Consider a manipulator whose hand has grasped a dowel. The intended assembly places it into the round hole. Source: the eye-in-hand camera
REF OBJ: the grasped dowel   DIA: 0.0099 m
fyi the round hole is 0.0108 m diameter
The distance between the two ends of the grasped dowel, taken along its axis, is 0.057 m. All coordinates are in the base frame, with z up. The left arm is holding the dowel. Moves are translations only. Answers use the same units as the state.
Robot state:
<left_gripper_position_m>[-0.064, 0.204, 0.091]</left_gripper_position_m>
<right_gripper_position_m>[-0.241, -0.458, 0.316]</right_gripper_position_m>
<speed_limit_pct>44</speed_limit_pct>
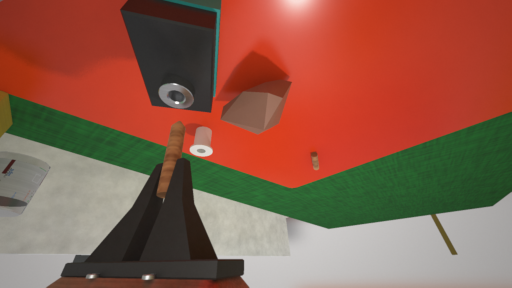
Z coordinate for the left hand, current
0.091 m
